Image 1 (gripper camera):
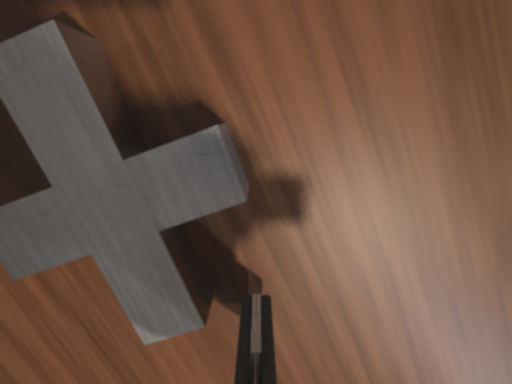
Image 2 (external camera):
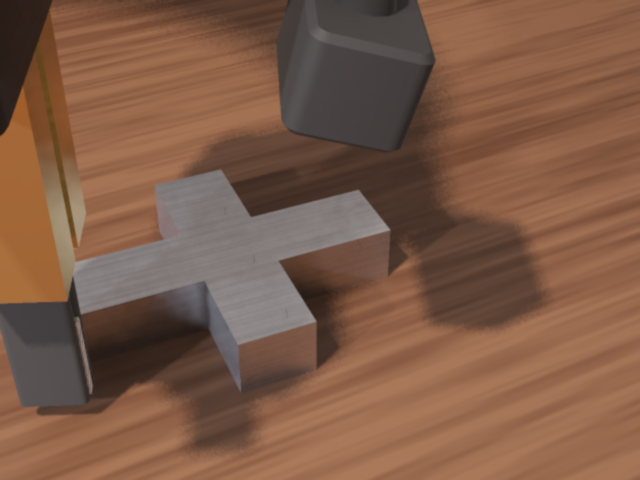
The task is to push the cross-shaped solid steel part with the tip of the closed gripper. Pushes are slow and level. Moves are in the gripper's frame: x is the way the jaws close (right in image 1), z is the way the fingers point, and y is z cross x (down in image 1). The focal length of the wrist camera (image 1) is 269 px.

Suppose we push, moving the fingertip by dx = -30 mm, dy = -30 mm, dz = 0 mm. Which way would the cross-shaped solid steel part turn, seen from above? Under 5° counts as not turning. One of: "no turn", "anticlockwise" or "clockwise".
clockwise
